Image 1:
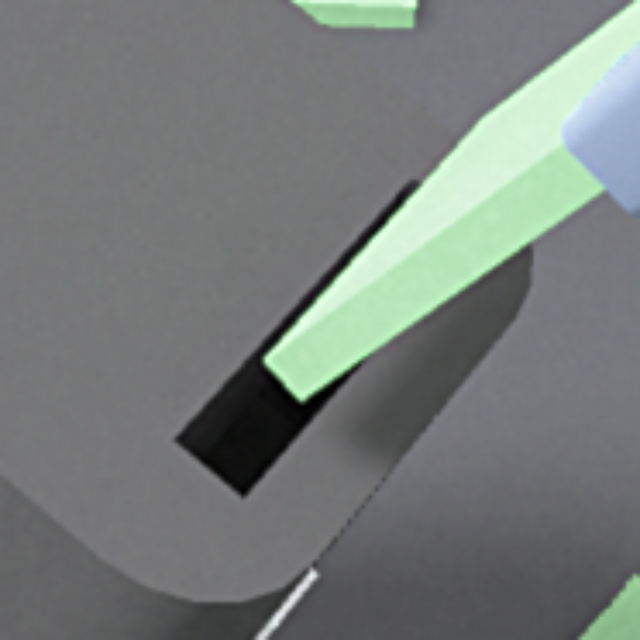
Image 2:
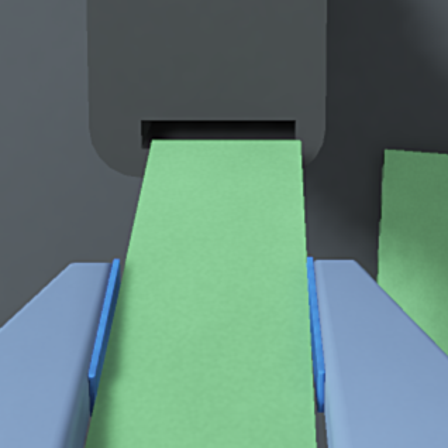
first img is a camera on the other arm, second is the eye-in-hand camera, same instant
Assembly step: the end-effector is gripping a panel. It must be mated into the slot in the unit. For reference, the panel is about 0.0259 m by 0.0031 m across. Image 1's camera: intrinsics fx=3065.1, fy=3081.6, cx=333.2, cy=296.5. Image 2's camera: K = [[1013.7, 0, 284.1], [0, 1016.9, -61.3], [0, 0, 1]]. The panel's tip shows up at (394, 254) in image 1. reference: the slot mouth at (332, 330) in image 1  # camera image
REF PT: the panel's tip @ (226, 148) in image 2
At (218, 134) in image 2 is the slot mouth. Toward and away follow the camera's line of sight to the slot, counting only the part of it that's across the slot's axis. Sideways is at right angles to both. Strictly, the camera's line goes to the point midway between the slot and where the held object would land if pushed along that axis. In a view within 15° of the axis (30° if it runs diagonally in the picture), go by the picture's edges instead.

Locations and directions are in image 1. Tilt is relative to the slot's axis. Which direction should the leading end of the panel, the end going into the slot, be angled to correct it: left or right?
right

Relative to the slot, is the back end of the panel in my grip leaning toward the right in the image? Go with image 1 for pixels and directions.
Yes

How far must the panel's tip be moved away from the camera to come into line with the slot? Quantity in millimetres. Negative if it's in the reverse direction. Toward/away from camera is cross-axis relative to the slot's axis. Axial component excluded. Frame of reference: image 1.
-2

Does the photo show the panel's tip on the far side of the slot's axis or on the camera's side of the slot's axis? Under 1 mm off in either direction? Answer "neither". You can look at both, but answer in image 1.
far side

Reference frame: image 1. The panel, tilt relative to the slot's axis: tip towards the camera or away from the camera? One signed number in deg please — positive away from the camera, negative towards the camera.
+1
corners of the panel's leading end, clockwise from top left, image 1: (481, 120), (514, 156), (299, 401), (262, 362)
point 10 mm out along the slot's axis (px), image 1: (397, 241)
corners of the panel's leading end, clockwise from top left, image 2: (152, 140), (300, 140), (300, 155), (152, 155)
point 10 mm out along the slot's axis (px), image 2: (215, 152)
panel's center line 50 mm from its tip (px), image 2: (209, 349)
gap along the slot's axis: 7 mm
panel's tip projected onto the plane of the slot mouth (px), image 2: (228, 135)
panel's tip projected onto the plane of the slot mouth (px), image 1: (349, 316)

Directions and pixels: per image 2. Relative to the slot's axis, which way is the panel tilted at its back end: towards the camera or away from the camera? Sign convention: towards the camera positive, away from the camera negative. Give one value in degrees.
-12

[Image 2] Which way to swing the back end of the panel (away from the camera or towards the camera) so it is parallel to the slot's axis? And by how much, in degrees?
towards, 12°
